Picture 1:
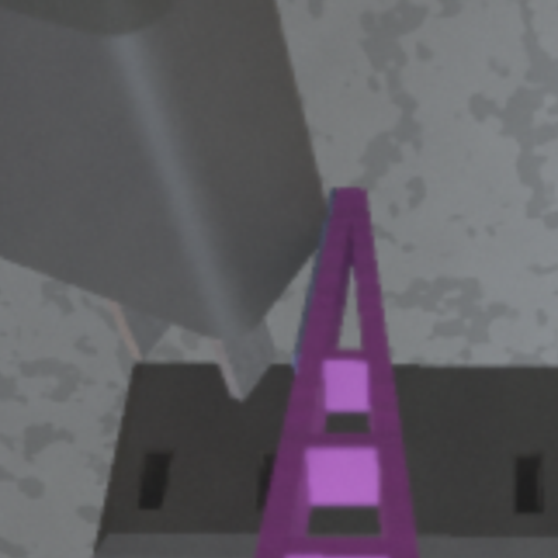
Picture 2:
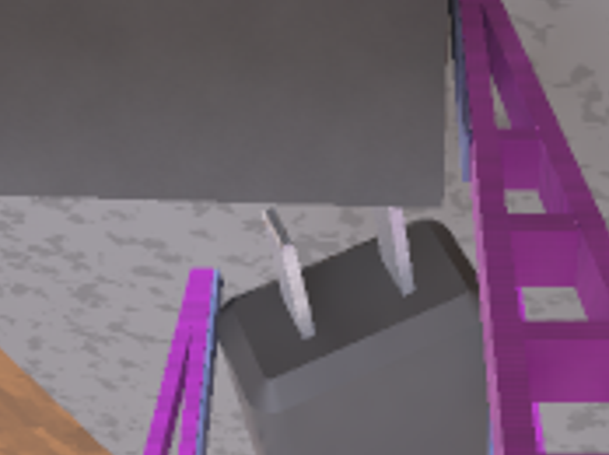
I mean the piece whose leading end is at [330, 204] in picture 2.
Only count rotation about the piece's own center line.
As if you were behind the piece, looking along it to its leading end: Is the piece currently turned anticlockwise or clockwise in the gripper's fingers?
Clockwise
